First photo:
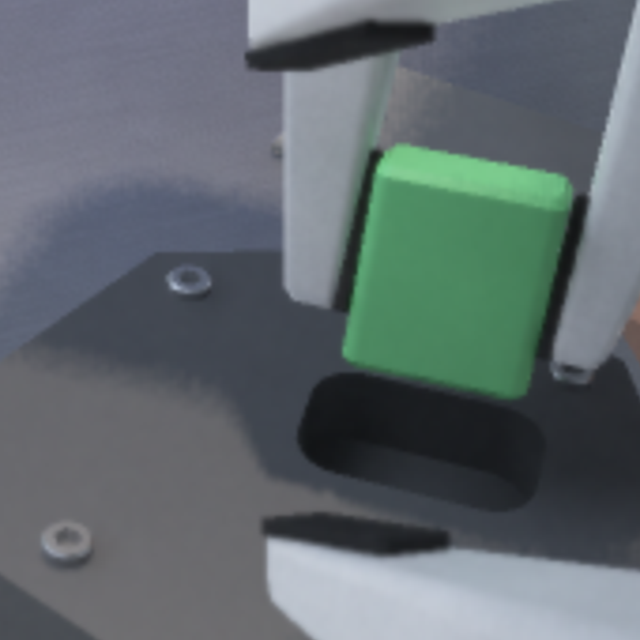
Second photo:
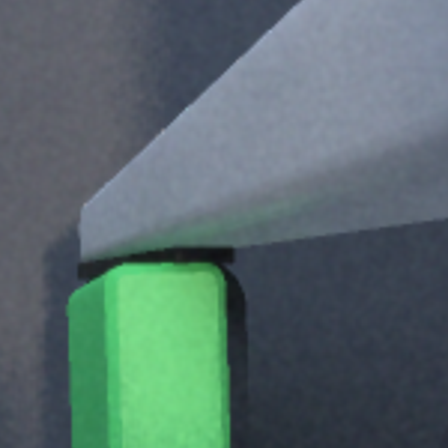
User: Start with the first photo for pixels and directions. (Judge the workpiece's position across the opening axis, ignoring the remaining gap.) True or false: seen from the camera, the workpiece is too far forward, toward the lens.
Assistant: True

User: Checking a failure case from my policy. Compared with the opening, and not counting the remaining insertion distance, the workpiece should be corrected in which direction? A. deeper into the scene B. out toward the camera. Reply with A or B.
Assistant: A

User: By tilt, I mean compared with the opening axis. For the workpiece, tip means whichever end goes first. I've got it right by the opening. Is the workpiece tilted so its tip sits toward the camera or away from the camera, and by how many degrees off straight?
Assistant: Tip toward the camera, 17°

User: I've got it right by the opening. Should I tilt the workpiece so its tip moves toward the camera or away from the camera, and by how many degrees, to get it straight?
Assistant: Tip away from the camera, 17°
